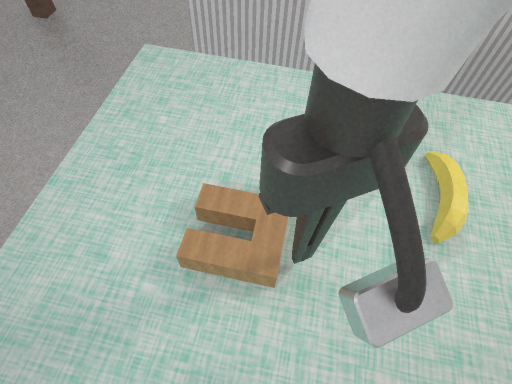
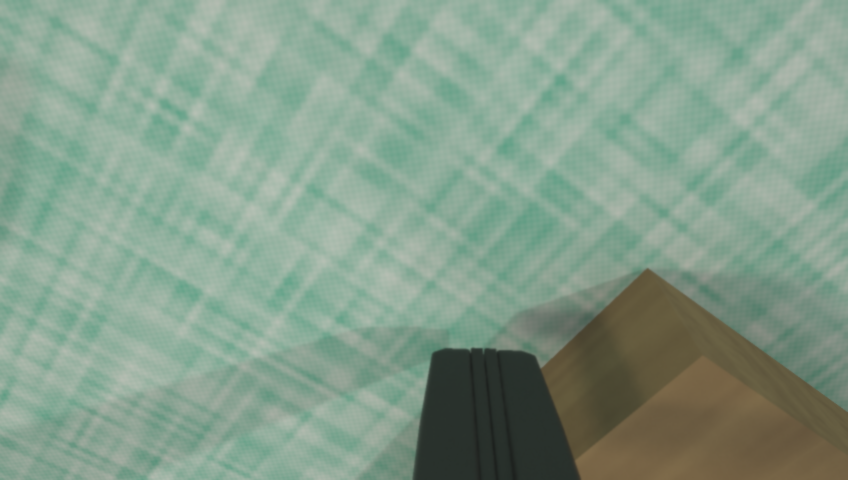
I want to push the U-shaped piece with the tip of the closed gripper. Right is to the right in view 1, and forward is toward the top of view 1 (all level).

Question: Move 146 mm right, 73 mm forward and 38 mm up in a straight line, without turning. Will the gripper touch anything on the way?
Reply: No
